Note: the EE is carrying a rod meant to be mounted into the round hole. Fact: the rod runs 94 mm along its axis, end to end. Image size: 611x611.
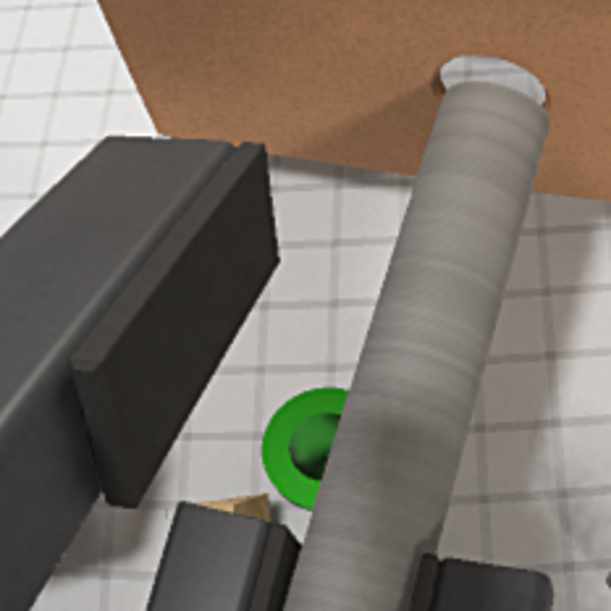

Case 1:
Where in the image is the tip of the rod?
(496, 112)
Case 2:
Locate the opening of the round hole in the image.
(490, 95)
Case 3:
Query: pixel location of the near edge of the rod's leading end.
(503, 85)
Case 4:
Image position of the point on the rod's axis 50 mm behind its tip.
(406, 418)
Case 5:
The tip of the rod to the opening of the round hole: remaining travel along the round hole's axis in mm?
3.1 mm
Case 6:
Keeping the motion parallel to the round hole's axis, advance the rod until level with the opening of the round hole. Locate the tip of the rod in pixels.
(500, 96)
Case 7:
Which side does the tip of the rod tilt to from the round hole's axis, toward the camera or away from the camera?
Toward
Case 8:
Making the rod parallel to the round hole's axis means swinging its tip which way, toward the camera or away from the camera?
Away
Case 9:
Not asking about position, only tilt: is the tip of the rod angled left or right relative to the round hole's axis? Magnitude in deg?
Right, 2.1°
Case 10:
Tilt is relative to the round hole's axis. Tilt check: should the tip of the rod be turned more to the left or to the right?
left
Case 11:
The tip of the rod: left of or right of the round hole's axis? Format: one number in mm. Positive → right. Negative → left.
1.5
